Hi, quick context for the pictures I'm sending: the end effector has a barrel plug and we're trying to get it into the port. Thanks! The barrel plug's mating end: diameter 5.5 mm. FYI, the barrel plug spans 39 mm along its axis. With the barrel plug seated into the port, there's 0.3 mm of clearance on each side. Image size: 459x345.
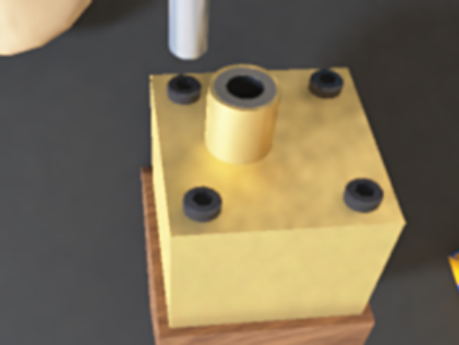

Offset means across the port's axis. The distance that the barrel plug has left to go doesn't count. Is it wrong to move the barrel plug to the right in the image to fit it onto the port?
No
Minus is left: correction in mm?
9.0 mm
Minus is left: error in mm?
-9.0 mm
